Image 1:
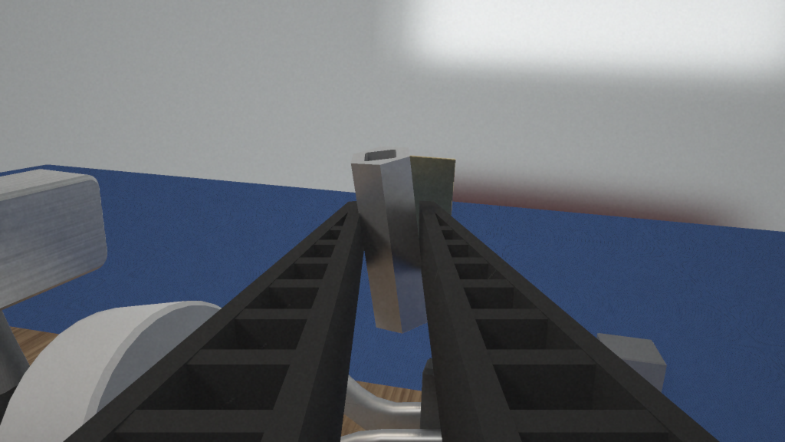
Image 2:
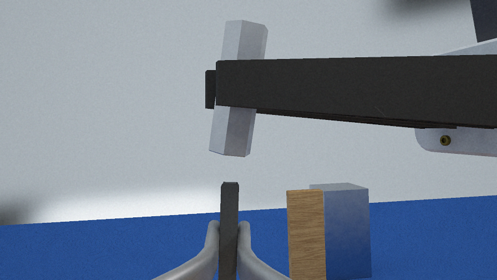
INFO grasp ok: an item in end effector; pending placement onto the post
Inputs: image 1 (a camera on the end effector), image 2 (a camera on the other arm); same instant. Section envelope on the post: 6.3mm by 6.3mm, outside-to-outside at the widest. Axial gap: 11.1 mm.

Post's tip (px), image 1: (438, 364)
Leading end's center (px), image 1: (401, 317)
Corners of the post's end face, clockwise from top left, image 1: (429, 357), (450, 360), (446, 372), (425, 368)
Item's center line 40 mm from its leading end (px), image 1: (380, 158)
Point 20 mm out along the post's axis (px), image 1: (442, 289)
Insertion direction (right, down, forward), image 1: [-0.02, 0.95, 0.31]
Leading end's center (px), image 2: (229, 152)
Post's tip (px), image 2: (230, 182)
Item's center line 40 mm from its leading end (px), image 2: (247, 27)
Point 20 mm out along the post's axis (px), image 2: (231, 126)
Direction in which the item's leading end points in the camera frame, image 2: [-0.14, 0.98, 0.11]
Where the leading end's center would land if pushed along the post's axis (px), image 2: (228, 186)
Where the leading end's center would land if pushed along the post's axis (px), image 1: (400, 357)
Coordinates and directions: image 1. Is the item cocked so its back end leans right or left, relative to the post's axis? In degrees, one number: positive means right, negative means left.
-7.8
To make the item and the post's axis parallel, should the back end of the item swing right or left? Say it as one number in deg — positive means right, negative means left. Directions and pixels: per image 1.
7.8
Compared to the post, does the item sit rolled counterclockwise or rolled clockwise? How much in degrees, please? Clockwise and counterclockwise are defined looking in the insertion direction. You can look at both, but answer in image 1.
Counterclockwise, 16.5 deg
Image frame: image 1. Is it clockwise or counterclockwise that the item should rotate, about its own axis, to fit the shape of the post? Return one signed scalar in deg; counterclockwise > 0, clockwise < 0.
-16.5
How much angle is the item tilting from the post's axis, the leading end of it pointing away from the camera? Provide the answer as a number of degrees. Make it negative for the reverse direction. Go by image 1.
5.0
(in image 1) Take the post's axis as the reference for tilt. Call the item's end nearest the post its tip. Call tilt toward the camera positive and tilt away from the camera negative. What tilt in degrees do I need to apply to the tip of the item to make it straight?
+5.0°
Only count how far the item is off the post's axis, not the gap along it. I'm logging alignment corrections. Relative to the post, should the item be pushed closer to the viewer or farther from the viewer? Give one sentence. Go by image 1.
It should be pushed closer to the viewer.
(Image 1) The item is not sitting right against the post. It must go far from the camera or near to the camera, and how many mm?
Near to the camera, by 2.3 mm.
